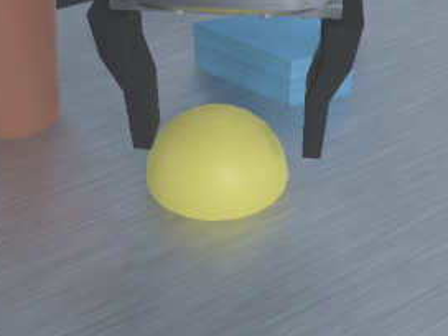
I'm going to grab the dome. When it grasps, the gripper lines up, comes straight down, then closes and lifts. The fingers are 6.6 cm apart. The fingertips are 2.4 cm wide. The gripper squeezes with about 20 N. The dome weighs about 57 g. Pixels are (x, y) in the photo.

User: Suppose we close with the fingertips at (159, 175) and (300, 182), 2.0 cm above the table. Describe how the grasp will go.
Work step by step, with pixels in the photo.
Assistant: Way in: a finger hits the dome at (162, 160).
Answer: A finger hits the dome on the way in.
